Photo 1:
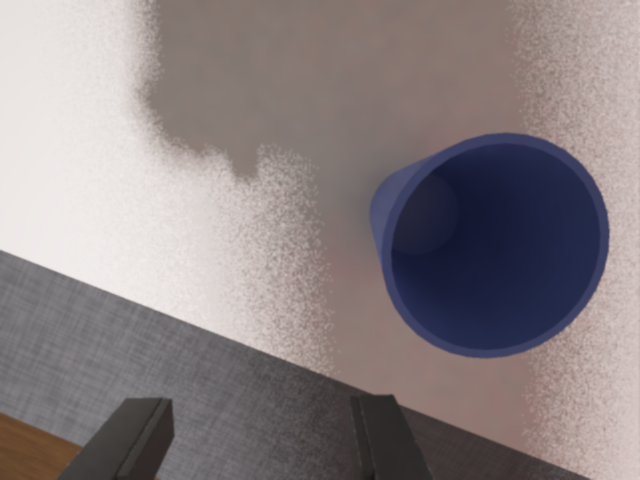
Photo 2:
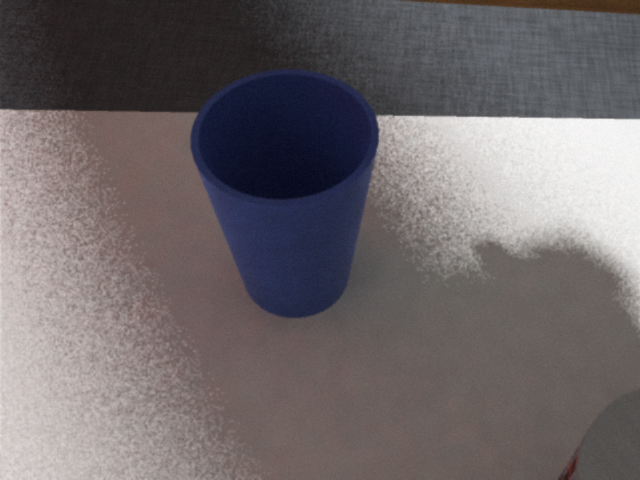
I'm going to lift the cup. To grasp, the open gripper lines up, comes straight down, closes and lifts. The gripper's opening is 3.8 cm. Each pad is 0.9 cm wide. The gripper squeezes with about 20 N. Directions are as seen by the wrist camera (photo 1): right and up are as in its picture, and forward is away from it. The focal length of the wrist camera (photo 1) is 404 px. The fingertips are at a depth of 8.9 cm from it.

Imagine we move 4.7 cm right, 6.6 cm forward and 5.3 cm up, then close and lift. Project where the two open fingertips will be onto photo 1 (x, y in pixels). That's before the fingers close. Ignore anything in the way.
[360, 203] and [459, 203]

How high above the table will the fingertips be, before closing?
9.3 cm

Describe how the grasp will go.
It's held firmly, and lifts cleanly.
